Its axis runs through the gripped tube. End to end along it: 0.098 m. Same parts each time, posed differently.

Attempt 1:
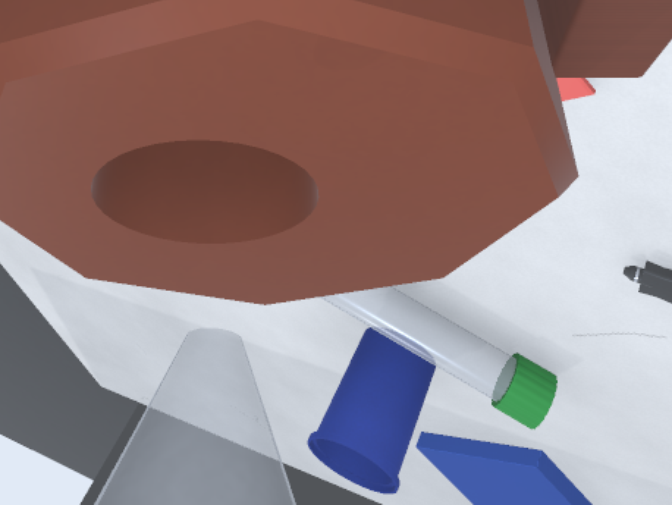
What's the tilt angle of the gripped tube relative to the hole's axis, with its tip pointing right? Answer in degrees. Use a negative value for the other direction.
3
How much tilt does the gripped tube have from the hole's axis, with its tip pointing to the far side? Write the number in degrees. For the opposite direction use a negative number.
0
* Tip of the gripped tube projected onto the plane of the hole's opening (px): [220, 189]

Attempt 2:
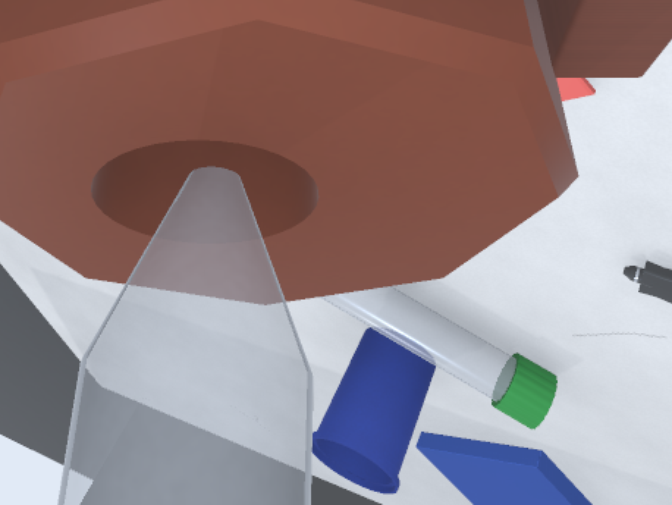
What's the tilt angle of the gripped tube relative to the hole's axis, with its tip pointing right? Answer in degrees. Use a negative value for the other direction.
2
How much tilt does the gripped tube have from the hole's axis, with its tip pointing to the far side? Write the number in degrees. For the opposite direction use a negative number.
-4
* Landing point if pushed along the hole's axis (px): [215, 174]
